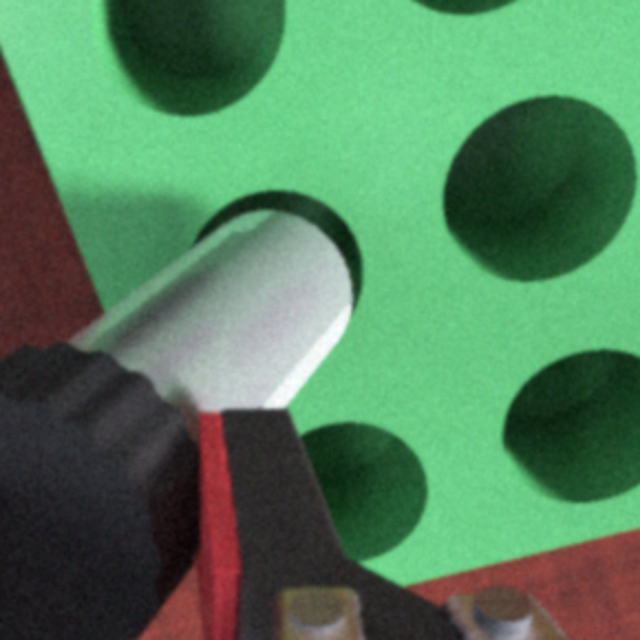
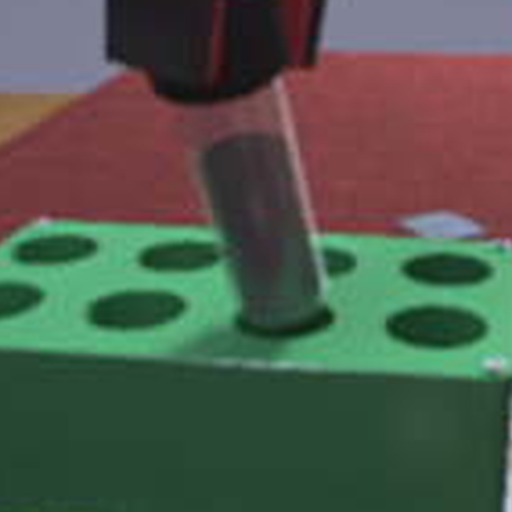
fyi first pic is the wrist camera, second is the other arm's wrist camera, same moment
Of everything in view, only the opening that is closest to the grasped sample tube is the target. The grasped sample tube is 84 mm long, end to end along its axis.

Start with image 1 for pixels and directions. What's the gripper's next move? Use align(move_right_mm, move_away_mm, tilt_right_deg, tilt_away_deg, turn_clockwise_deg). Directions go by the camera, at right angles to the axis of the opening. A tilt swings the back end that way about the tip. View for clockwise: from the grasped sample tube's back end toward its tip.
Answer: align(0.1, 0.0, 19, 1, 0)
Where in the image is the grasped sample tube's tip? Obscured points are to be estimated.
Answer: (273, 289)
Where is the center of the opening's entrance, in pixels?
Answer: (273, 277)
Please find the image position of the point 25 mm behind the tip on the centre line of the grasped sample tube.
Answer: (218, 343)
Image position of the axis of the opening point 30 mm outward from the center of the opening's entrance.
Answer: (276, 343)
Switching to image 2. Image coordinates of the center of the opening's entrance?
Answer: (283, 317)
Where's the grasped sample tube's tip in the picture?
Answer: (282, 297)
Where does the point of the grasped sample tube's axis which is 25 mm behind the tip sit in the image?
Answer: (262, 225)
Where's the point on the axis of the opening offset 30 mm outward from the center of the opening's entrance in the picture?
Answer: (278, 215)
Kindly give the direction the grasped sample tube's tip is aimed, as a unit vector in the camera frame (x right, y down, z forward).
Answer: [0.14, 0.72, 0.68]
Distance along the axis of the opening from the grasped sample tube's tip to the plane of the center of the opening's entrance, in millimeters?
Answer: 6.2 mm
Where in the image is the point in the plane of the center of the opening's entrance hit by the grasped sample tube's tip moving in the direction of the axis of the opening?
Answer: (282, 317)
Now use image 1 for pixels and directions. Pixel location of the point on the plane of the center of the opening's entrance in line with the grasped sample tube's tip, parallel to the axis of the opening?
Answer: (273, 277)
